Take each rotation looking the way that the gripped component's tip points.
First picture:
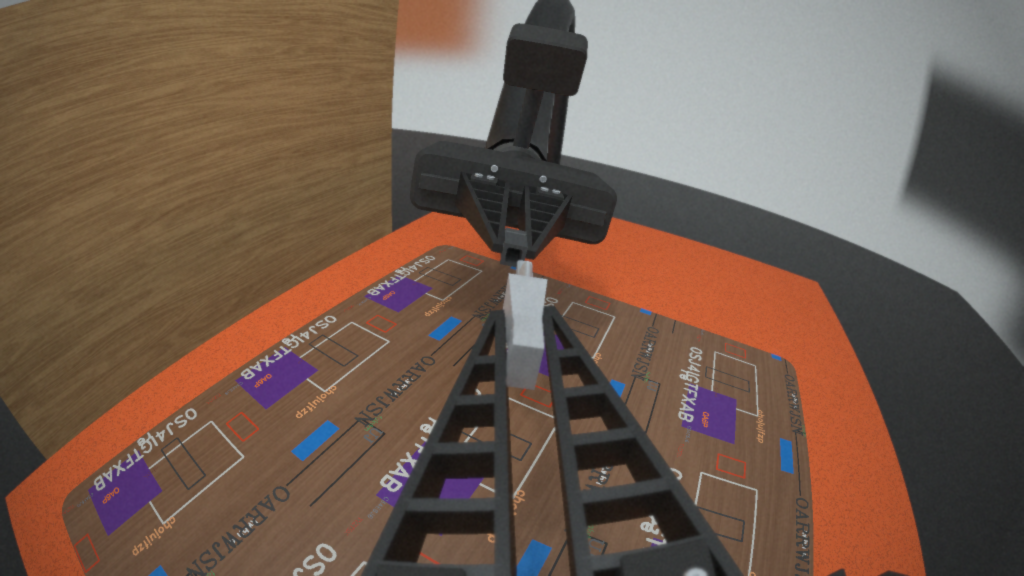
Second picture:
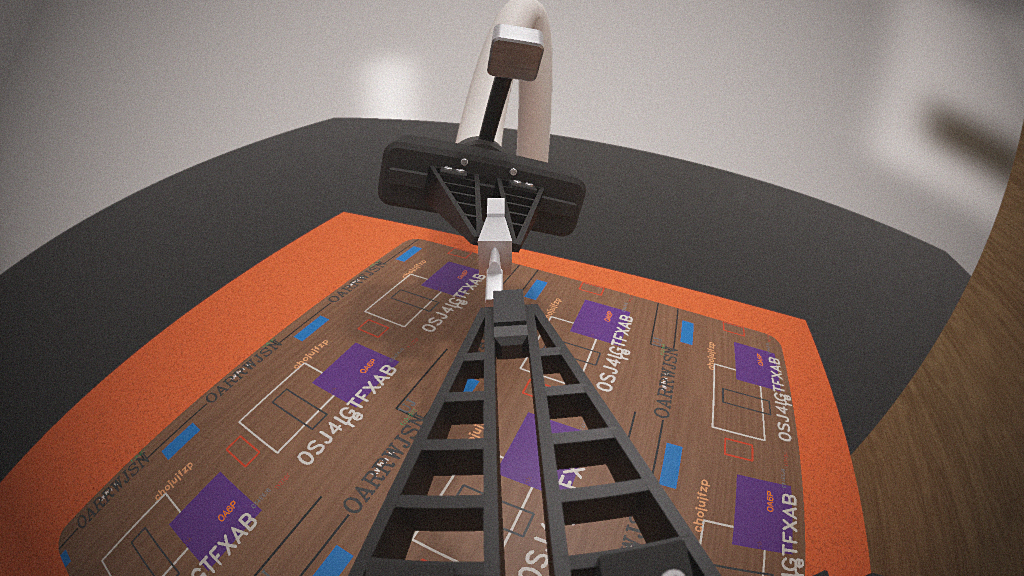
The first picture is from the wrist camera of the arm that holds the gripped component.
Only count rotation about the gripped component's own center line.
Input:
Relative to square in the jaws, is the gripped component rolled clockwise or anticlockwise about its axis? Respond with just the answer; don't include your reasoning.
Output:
clockwise
